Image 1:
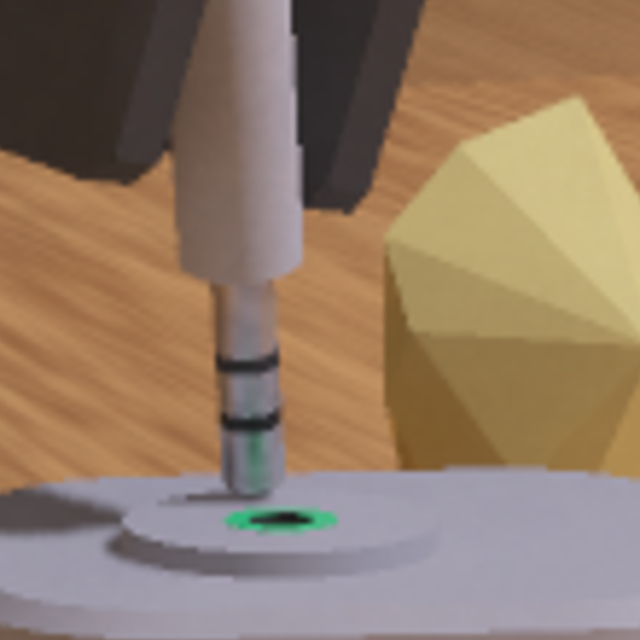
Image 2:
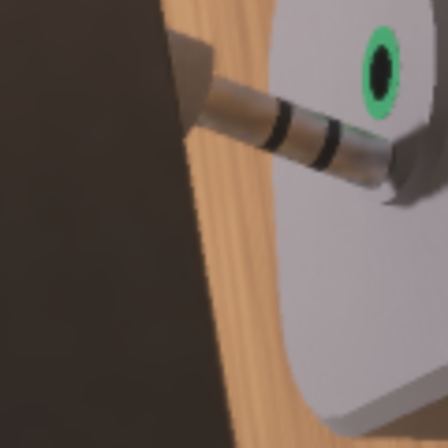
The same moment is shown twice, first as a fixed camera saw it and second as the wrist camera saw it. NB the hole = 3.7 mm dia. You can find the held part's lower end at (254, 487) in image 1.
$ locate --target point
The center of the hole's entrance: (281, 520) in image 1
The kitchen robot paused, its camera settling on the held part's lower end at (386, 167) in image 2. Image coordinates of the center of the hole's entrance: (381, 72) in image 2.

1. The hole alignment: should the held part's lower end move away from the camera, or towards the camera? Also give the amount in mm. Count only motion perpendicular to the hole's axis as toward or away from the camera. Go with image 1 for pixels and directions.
Towards, 7 mm
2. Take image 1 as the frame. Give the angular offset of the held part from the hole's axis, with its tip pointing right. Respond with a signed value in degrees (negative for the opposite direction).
3
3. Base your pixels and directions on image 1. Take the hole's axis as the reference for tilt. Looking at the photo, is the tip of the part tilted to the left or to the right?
To the right.
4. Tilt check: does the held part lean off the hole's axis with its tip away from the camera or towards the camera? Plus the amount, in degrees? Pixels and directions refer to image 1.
Away, 16°
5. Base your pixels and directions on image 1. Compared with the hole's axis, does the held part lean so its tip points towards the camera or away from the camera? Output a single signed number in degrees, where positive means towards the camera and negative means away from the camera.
-16
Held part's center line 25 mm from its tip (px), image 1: (230, 70)
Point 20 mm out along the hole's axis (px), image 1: (280, 153)
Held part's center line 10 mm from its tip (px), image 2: (247, 115)
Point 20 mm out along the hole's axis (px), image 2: (89, 51)
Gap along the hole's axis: 0 mm
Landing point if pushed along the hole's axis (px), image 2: (393, 167)
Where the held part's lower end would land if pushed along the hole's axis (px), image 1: (254, 496)
